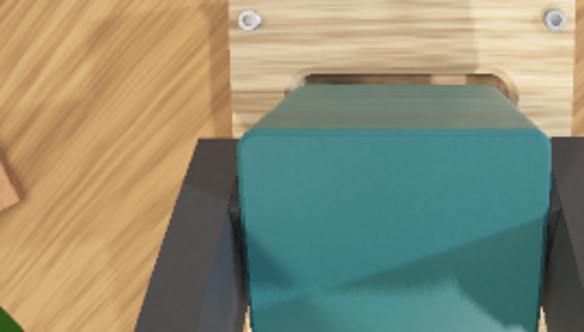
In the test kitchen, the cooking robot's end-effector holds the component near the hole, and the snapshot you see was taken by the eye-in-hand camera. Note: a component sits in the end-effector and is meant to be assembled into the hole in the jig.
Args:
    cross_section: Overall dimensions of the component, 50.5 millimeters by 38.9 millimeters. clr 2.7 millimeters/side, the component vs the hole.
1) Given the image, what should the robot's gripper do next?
It's lined up and straight, so slide it straight in.
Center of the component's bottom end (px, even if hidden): [396, 163]
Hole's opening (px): [401, 159]
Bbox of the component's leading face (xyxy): [294, 88, 497, 234]
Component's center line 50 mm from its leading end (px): [394, 238]
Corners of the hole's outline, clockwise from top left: [291, 74], [511, 74], [505, 238], [297, 238]
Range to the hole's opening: 16.6 cm
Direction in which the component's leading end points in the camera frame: [0.01, -0.15, 0.99]
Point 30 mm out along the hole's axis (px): [402, 195]
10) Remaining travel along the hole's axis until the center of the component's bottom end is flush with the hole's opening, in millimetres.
Can't tell exactly from nearly end-on: about 1 to 18 mm. A look from the side would help.
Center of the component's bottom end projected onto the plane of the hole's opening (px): [396, 154]
